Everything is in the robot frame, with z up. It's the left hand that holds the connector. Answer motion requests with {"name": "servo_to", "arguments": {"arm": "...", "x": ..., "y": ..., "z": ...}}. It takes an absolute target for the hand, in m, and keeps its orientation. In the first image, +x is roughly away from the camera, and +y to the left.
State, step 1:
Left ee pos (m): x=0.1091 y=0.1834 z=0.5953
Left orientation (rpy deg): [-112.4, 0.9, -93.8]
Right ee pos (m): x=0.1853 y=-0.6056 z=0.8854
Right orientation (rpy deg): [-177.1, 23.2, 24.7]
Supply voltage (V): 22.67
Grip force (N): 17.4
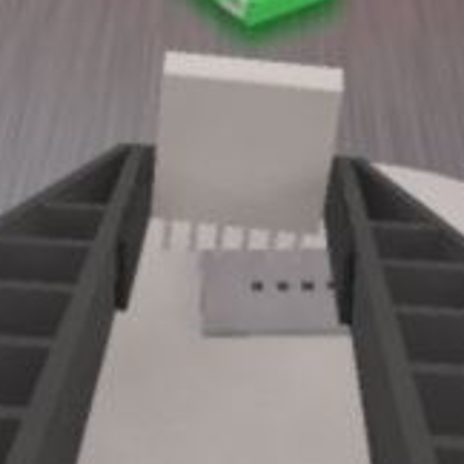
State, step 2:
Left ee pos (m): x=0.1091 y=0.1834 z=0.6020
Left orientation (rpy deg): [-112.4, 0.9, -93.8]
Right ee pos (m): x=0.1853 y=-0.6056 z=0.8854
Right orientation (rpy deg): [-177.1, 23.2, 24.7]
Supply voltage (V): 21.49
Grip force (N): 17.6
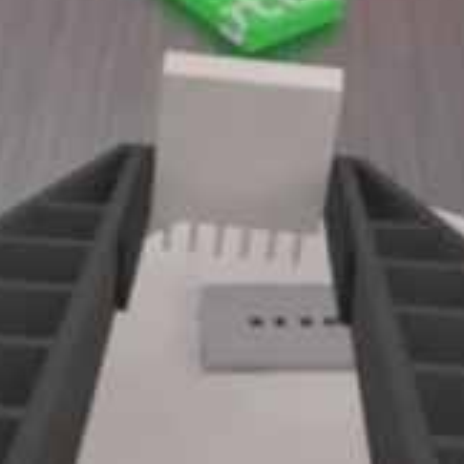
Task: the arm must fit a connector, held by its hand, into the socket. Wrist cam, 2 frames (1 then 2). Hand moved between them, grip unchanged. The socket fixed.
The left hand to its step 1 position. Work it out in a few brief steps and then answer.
Now at x=0.1091 y=0.1834 z=0.6020
Move by x=0.0000 y=0.0000 z=-0.0067
x: 0.1091 + 0.0000 = 0.1091
y: 0.1834 + 0.0000 = 0.1834
z: 0.6020 - 0.0067 = 0.5953
So: {"name": "servo_to", "arguments": {"arm": "left", "x": 0.1091, "y": 0.1834, "z": 0.5953}}
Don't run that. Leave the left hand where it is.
{"name": "servo_to", "arguments": {"arm": "left", "x": 0.1091, "y": 0.1834, "z": 0.6020}}
